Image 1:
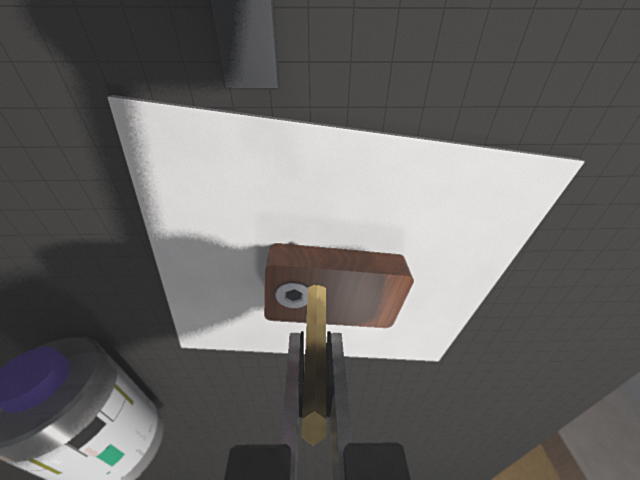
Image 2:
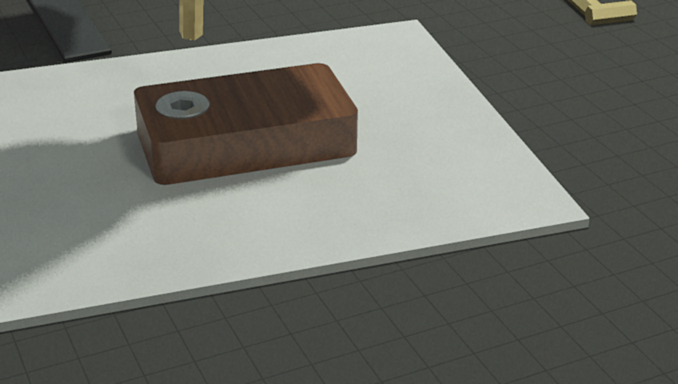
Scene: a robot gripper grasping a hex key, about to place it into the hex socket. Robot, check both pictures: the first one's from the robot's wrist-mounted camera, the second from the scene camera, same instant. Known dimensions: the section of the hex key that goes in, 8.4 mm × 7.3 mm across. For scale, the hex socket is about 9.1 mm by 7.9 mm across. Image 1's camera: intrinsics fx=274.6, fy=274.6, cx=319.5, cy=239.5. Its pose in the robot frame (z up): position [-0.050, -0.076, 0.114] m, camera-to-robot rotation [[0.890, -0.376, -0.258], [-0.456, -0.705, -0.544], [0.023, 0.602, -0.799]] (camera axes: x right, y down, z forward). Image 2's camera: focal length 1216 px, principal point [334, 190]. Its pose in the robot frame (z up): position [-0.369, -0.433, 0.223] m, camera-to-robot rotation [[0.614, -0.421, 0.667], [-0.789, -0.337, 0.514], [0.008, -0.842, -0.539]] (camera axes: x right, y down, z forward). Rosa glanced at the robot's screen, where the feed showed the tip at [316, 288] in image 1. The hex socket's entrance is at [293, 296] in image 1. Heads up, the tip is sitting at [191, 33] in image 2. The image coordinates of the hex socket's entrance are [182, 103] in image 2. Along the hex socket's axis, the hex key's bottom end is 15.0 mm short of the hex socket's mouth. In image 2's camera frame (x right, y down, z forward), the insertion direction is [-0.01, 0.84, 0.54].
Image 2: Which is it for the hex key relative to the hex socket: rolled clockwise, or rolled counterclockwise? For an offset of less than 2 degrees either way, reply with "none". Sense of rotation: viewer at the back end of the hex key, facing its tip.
counterclockwise
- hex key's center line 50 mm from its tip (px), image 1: [313, 439]

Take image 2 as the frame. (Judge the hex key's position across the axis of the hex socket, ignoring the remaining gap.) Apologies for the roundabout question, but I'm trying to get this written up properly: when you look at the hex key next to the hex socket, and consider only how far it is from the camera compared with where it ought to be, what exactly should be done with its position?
Move it closer to the camera

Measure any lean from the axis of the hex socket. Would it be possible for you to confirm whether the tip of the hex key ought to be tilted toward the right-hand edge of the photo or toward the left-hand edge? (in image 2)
It ought to be tilted toward the right-hand edge.
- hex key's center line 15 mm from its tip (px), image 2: [191, 1]
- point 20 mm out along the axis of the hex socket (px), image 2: [178, 51]

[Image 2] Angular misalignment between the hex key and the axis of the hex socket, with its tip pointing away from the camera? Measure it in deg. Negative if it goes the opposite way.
16
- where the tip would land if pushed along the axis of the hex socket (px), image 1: [316, 264]
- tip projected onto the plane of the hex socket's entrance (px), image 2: [193, 71]
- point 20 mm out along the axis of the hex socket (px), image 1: [291, 331]
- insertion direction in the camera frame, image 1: [-0.02, -0.60, 0.80]
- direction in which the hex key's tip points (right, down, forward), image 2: [-0.10, 0.66, 0.75]

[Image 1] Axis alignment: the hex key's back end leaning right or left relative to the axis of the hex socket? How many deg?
left, 1 degree
